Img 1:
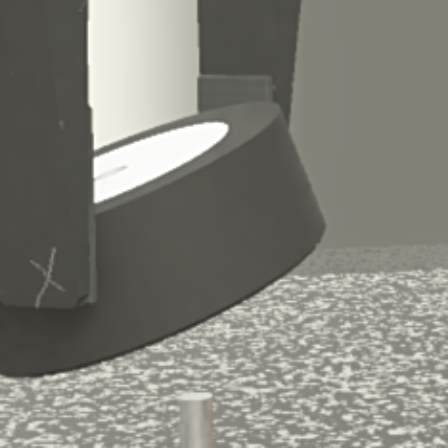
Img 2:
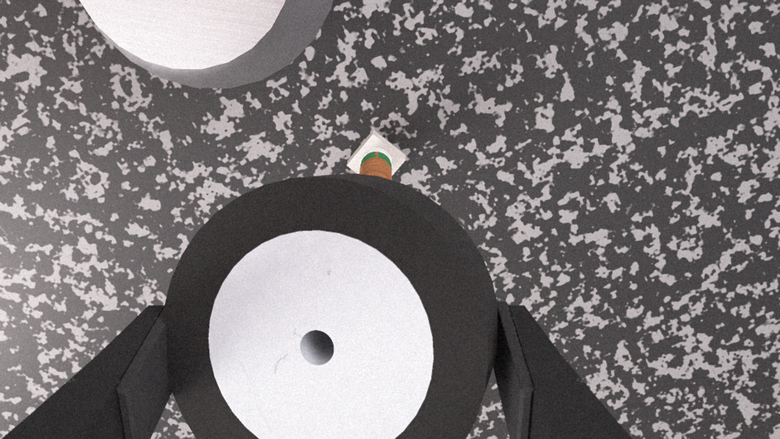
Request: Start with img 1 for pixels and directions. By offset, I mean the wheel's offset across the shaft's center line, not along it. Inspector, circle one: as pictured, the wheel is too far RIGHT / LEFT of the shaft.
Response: Left
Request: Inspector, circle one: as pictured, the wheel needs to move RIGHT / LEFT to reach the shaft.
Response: Right
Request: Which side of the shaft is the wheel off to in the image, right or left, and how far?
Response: Left, 4.5 mm
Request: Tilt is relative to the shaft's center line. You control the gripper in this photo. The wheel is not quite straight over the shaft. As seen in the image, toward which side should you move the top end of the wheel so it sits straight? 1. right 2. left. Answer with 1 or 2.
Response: 1
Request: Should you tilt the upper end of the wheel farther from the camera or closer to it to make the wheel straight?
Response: farther
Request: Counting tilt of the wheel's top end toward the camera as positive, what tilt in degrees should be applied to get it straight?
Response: -4°
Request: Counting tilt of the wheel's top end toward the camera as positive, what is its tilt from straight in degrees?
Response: 4°
